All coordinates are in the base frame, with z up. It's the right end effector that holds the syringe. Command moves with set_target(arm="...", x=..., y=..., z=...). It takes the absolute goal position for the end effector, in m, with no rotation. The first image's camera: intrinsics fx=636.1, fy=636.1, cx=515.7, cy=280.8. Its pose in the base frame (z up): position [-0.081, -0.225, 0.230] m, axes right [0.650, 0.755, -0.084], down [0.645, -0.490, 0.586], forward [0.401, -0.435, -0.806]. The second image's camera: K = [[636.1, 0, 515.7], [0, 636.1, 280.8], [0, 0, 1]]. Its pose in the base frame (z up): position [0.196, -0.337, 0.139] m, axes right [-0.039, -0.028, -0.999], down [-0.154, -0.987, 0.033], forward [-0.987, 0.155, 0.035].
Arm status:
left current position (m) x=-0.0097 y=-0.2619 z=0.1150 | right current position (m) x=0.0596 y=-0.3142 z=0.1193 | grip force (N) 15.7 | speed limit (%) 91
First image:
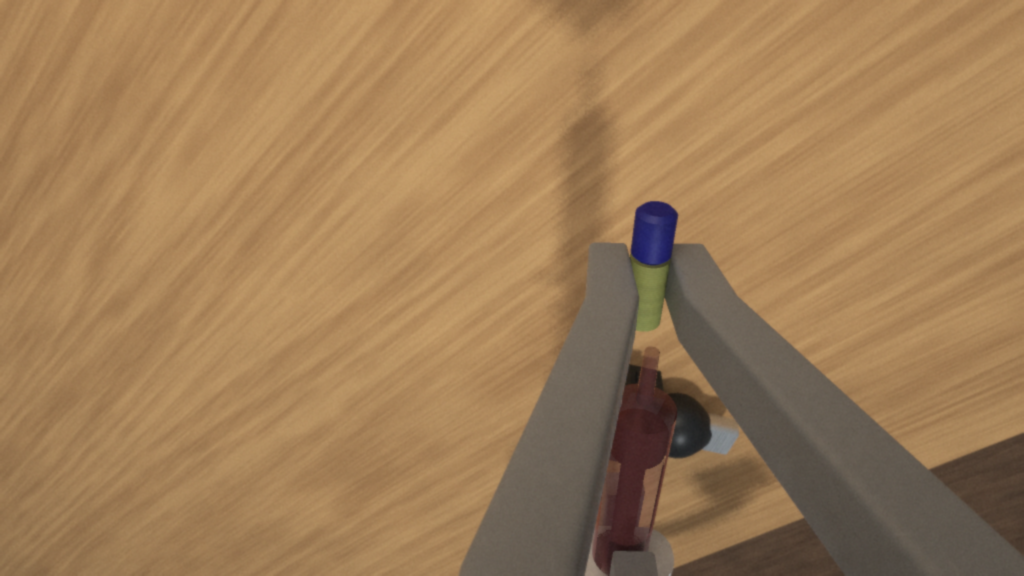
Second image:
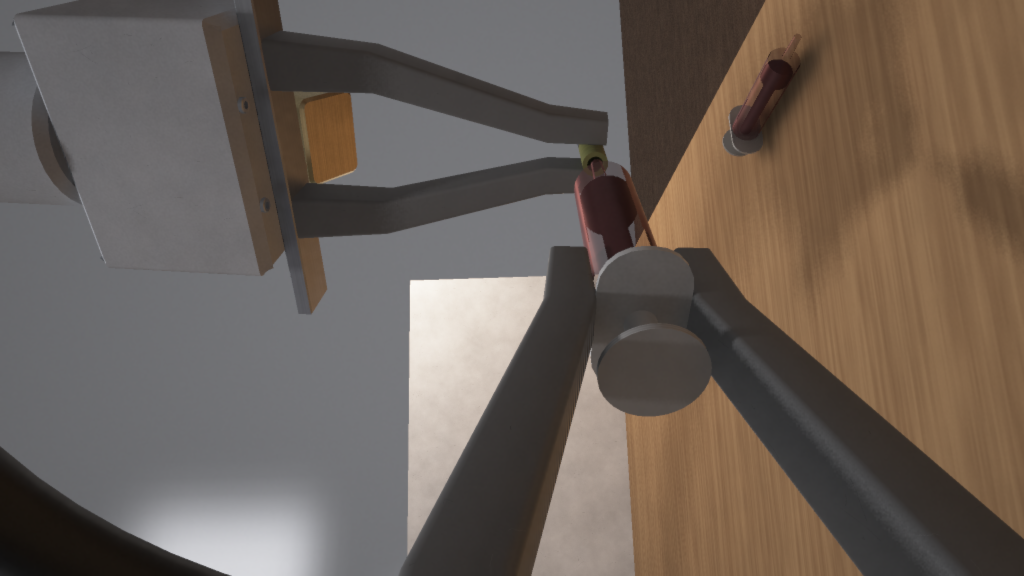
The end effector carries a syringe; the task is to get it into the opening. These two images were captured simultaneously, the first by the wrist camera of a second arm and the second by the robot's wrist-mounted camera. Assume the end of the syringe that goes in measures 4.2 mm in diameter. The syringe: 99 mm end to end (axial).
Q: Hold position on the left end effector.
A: set_target(arm="left", x=-0.0097, y=-0.2619, z=0.1150)
